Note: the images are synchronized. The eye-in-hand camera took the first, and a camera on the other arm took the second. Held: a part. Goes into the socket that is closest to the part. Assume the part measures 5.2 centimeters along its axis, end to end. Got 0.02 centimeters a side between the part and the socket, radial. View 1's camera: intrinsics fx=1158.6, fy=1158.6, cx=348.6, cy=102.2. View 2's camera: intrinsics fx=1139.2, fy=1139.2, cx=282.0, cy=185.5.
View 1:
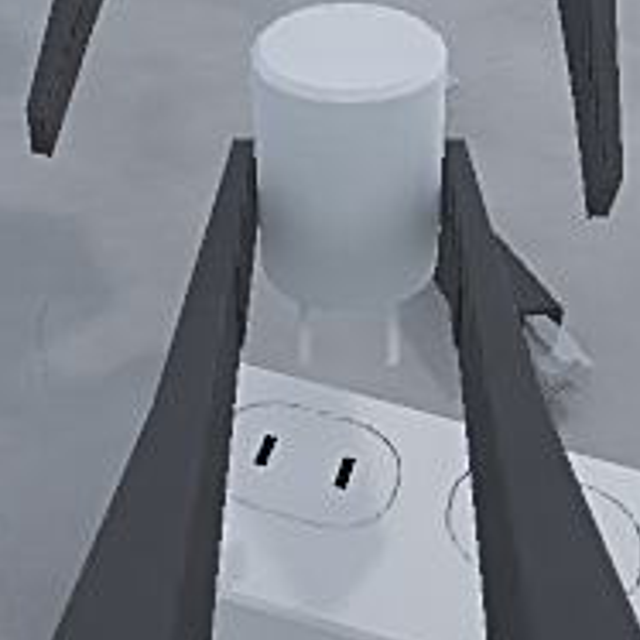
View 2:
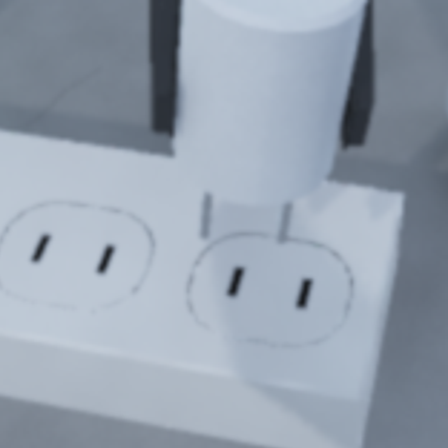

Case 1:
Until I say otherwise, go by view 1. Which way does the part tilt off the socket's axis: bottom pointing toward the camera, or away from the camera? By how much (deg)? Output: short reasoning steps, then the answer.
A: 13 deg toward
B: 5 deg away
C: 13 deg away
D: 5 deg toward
If it were straight, the part would be seen about 52° from end-on
It's seen about 47° from end-on
Its rear end leans 52 - 47 = 5° toward the camera, so its bottom points away from the camera
Answer: B

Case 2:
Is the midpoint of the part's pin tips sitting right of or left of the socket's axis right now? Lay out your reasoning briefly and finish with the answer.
Bottom at [349, 351], socket at [305, 461]
Gap along the axis ≈ 20.1 mm
Pushed straight in, it lands at [331, 453]
Its miss has a component of 24.7 px right
Scale that way ≈ 6.46 px/mm
Offset = 24.7 / 6.46 = 3.8 mm
Answer: right

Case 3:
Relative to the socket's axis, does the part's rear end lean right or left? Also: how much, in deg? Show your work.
Bottom at [349, 351]
50 mm back along its center line: [349, 55]
If it were straight, that would be at [401, 44]
The difference has a component of 50.1 px left
At about 7.84 px/mm, that's 50.1 / 7.84 = 6.4 mm
Its rear end leans asin(6.4 / 50) = 7° that way, so its bottom points right
Answer: 7 deg left

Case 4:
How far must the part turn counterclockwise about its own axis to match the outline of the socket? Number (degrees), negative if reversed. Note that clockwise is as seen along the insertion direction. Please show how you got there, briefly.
Across its bottom, its midline runs from [301, 351] to [396, 351]
Matched to the socket, that would run from [302, 343] to [395, 359]
So it's rolled about 14° counterclockwise
Answer: -14

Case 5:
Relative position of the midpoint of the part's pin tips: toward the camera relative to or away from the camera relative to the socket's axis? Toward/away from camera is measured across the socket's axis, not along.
away

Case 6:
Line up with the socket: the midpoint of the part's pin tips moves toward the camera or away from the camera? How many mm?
2.6 mm toward
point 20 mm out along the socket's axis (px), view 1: [321, 358]
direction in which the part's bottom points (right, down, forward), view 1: [0.00, 0.86, 0.52]
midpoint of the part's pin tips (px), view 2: [242, 228]
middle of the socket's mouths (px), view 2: [269, 287]
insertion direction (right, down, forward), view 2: [0.02, 0.65, 0.76]
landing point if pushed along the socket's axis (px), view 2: [247, 298]
